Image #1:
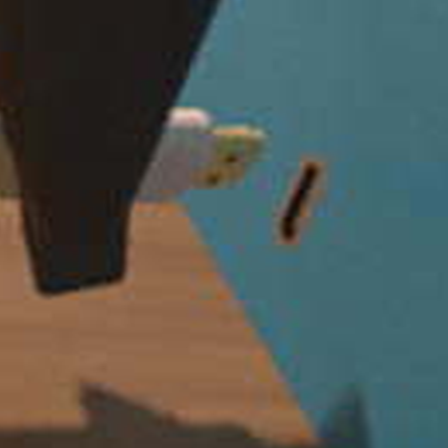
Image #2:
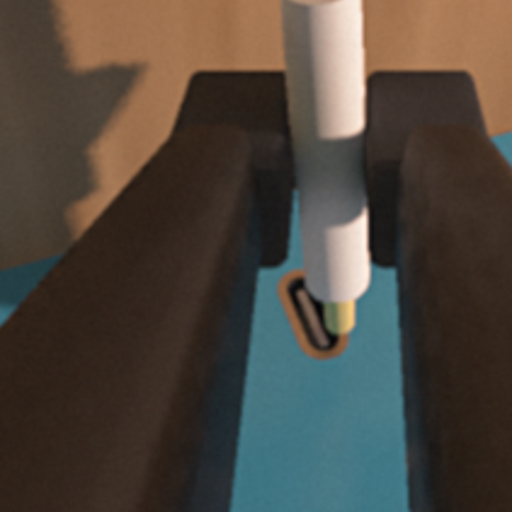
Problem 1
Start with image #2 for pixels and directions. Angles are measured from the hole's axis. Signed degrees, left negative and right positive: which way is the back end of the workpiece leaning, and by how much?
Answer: -5°

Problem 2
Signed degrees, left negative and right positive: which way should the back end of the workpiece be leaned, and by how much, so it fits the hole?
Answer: +5°

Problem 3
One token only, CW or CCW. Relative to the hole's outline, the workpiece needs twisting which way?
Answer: CCW

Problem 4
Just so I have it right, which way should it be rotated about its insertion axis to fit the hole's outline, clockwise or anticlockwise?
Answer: Anticlockwise

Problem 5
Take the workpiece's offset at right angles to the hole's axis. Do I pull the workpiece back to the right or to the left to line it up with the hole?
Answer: left

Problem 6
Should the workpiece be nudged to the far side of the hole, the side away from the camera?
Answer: Yes

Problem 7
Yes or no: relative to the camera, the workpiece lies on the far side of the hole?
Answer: No

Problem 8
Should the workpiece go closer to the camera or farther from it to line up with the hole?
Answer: Farther
